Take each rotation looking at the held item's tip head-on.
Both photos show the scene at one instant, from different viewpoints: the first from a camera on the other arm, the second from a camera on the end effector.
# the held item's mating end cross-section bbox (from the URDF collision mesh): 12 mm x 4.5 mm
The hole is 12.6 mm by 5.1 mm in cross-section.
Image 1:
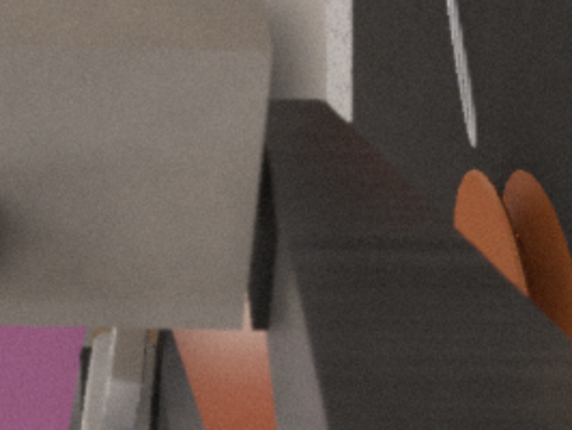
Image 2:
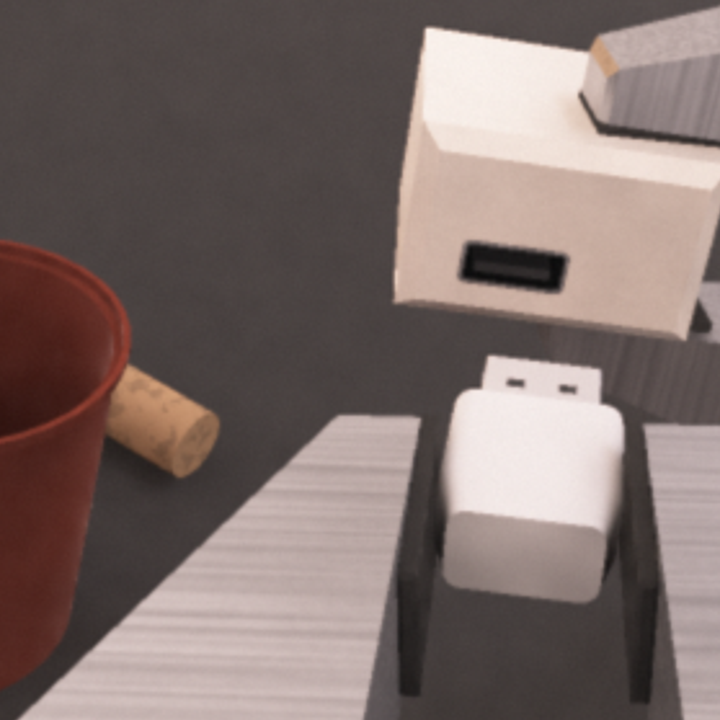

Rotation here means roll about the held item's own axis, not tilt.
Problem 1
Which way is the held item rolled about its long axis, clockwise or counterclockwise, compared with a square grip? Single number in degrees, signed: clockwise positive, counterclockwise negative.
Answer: -5
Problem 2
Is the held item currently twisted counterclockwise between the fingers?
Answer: yes
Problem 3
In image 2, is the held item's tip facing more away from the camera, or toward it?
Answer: away
